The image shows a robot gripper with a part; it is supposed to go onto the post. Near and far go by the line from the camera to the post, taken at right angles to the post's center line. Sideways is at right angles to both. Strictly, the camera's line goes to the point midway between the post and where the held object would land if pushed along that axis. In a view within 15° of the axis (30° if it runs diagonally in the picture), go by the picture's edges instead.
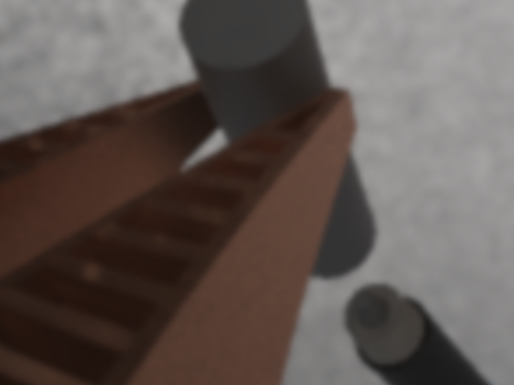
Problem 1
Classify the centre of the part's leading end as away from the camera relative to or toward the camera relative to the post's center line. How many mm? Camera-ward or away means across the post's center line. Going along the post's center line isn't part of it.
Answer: 5.1 mm away
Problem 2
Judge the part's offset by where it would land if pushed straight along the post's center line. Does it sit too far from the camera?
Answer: Yes.
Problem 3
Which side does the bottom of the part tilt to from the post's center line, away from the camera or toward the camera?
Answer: Away
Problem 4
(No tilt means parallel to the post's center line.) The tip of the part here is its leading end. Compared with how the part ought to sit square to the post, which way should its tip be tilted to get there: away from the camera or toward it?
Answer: Toward it
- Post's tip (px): (361, 298)
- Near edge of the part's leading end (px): (356, 270)
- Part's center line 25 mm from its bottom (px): (293, 151)
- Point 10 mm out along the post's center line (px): (336, 270)
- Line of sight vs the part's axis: 32°
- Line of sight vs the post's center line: 39°
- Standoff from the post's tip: 12.8 mm
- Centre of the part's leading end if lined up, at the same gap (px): (329, 261)
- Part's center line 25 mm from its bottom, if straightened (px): (260, 143)
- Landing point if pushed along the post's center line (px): (358, 271)
